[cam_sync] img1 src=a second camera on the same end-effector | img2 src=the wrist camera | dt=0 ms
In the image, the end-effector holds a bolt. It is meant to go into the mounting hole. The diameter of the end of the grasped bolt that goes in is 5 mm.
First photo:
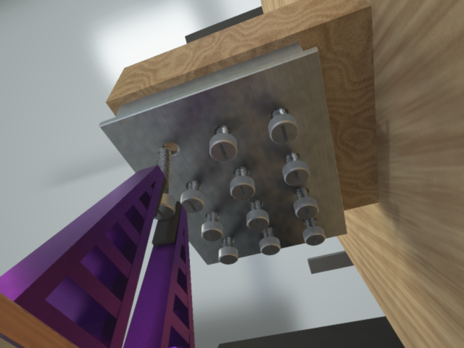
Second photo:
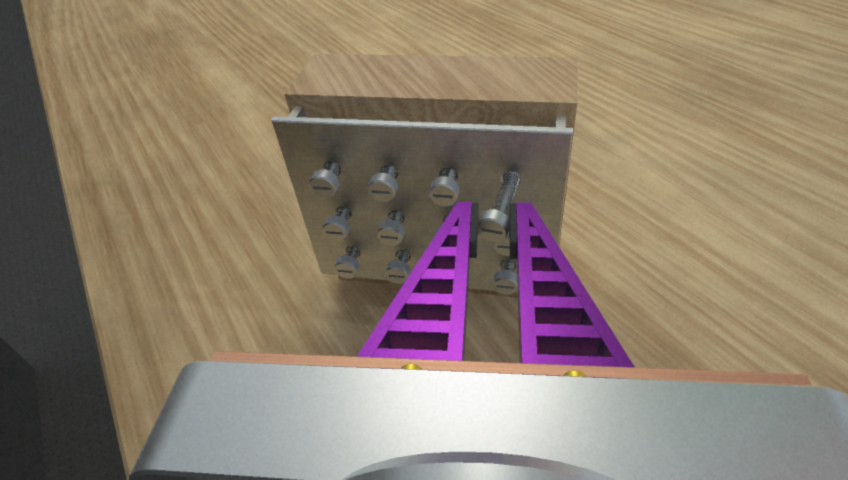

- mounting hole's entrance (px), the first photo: (170, 149)
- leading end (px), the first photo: (164, 152)
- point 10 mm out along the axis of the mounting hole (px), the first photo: (167, 166)
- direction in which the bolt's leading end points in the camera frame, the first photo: [-0.09, -0.77, 0.64]
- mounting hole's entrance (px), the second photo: (510, 179)
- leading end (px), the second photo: (512, 177)
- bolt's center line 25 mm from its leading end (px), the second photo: (492, 227)
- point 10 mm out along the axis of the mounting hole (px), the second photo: (508, 198)
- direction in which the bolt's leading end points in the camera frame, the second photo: [0.34, -0.67, 0.66]
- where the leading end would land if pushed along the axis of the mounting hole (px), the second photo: (513, 174)
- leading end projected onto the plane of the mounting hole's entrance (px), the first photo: (165, 149)

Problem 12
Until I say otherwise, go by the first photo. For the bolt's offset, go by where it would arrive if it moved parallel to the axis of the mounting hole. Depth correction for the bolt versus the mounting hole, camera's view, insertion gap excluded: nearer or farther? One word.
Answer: nearer

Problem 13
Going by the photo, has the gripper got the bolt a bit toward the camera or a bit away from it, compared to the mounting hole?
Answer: A bit away from the camera, 0.6 mm.

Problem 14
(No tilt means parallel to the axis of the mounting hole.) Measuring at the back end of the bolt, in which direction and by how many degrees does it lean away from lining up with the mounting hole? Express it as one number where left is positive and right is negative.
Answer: -5°

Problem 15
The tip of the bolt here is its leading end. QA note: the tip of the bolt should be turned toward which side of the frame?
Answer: Right

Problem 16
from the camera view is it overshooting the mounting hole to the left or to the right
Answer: to the left

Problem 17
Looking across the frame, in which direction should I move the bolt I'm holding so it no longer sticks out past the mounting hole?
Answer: To the right.

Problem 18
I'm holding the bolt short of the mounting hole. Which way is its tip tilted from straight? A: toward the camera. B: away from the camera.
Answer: A

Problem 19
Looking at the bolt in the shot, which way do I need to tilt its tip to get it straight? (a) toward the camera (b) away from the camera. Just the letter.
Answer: b
